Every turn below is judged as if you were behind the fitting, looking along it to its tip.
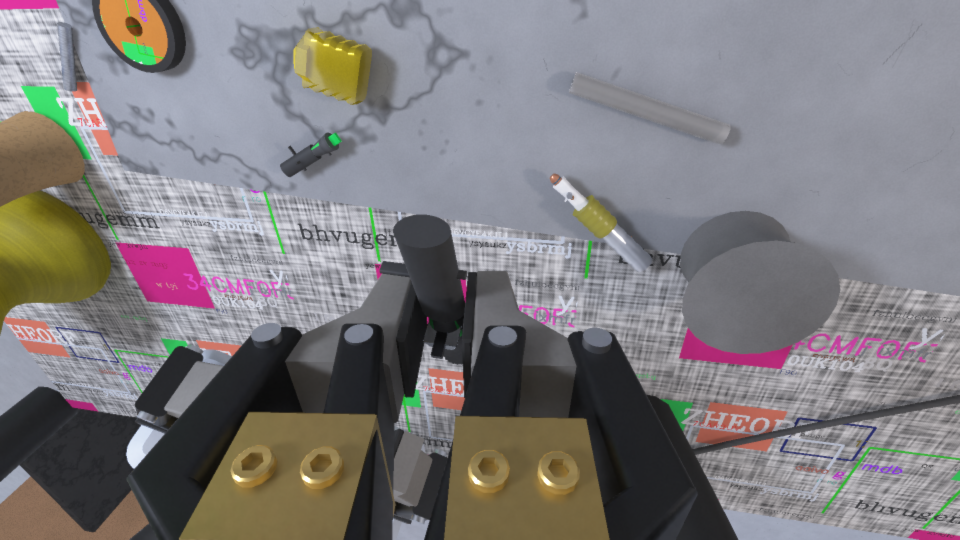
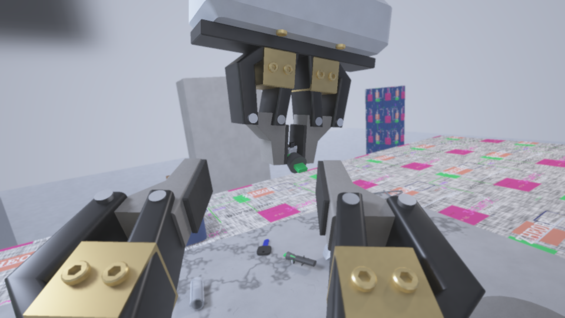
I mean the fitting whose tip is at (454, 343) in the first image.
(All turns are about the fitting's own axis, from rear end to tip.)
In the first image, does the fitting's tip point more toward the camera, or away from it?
Away

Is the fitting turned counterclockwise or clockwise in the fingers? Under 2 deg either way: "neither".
Clockwise

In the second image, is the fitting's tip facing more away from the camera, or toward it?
Toward
